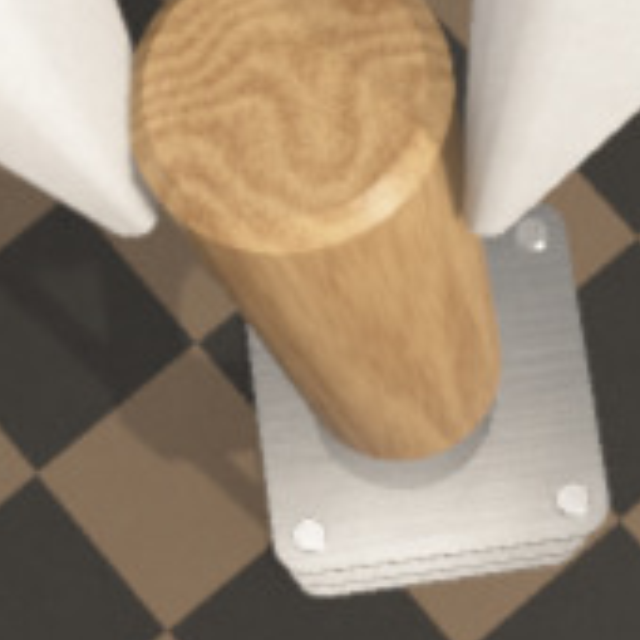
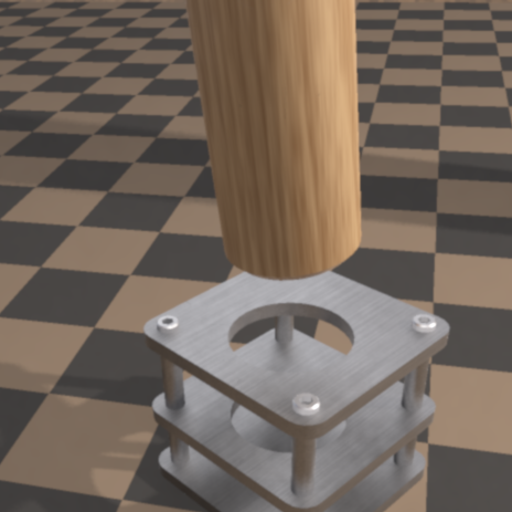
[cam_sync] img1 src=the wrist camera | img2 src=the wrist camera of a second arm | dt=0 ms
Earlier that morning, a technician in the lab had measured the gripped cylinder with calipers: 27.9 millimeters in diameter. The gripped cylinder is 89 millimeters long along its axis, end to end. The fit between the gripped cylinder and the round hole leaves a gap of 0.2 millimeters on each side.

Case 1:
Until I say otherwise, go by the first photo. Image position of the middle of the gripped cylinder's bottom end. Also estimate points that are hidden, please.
(402, 366)
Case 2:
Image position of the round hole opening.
(402, 398)
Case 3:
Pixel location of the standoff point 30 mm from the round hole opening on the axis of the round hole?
(401, 351)
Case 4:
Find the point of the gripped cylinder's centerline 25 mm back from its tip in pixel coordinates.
(379, 313)
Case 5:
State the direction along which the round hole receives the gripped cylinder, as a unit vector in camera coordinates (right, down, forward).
[0.00, 0.14, 0.99]
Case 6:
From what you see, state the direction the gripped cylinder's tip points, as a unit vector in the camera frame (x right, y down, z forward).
[0.11, 0.17, 0.98]
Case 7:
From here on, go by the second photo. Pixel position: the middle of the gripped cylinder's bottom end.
(292, 249)
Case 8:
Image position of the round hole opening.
(290, 335)
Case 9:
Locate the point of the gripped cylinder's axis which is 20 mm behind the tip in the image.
(284, 157)
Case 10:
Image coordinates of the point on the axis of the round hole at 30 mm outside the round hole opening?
(293, 210)
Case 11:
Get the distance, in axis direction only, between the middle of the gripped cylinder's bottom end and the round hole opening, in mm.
21.3 mm
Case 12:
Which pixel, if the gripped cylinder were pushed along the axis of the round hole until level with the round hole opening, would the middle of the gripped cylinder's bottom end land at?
(290, 335)
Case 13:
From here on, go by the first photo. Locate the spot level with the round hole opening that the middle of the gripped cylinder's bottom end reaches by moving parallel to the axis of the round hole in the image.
(402, 398)
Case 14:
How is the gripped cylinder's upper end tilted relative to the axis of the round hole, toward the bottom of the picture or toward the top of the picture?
Up
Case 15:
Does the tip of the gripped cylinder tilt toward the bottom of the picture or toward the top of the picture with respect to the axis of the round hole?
Down
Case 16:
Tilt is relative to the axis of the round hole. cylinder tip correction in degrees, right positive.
-6
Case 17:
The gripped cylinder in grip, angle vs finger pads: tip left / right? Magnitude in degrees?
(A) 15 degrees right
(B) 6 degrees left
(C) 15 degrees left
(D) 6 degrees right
D
